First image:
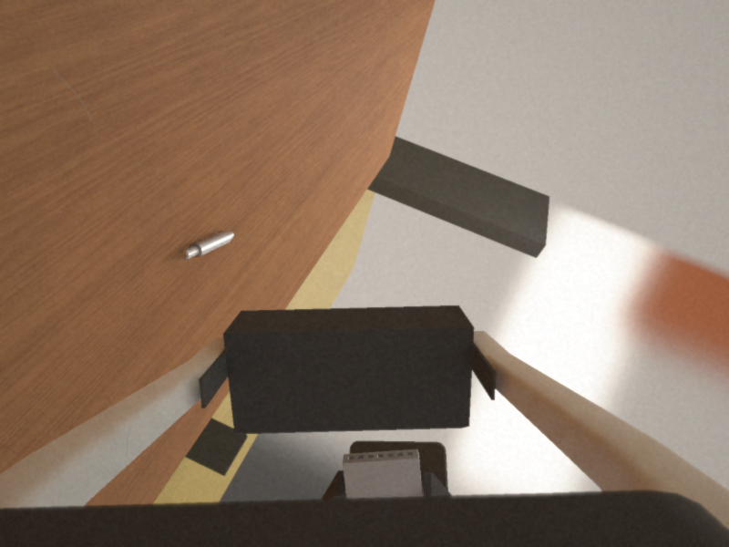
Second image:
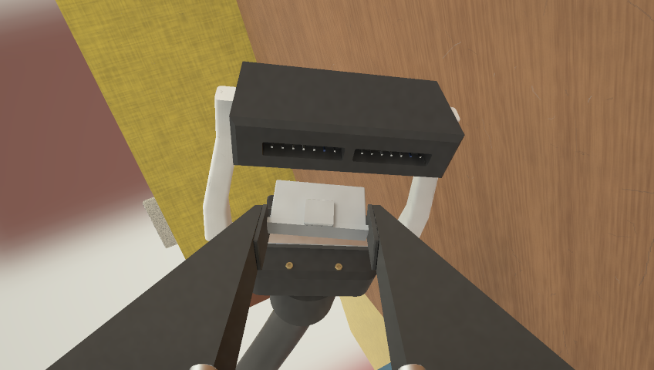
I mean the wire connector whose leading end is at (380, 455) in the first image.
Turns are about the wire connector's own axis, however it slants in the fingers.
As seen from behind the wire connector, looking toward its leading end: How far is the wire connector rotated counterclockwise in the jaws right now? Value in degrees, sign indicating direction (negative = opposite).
-5.1
